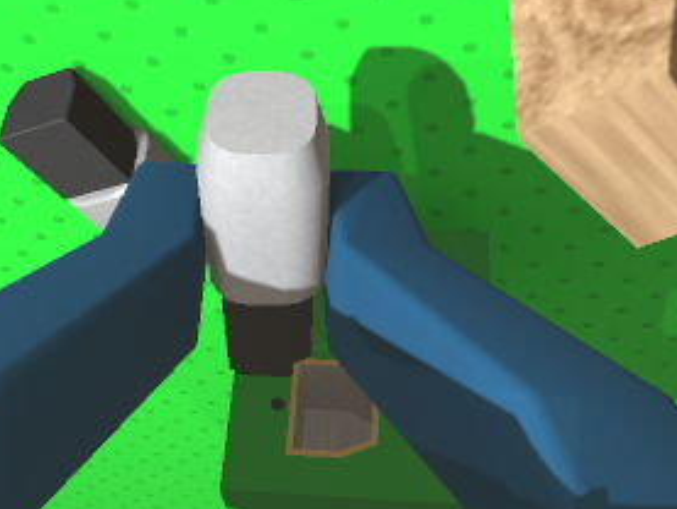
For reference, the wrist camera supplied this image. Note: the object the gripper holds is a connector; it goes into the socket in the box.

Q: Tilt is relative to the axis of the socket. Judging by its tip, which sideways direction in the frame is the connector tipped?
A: Left
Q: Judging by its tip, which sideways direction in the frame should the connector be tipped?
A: Right
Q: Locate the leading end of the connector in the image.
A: (271, 328)
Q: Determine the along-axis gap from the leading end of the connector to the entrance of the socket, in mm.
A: 17.8
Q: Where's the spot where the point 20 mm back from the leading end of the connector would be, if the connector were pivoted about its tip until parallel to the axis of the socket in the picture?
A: (259, 250)
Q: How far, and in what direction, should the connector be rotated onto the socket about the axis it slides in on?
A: 4 degrees clockwise
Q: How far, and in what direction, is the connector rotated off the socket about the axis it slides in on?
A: 4 degrees counterclockwise
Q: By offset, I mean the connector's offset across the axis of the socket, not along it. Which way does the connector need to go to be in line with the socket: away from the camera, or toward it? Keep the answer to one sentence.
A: It needs to go toward the camera.
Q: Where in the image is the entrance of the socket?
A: (334, 407)
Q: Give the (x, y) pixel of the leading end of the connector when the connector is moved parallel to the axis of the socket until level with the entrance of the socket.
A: (280, 383)
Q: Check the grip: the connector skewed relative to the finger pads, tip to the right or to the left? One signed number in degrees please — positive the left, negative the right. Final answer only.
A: -4
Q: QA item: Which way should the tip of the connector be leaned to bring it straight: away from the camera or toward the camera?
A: The tip should be leaned 4° away from the camera.
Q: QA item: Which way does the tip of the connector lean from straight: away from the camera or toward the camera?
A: The tip leans 4° toward the camera.
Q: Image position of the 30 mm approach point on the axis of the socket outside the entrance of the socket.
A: (329, 309)
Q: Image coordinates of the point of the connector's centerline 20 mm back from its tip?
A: (267, 240)
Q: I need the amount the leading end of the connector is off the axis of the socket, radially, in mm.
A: 9.2
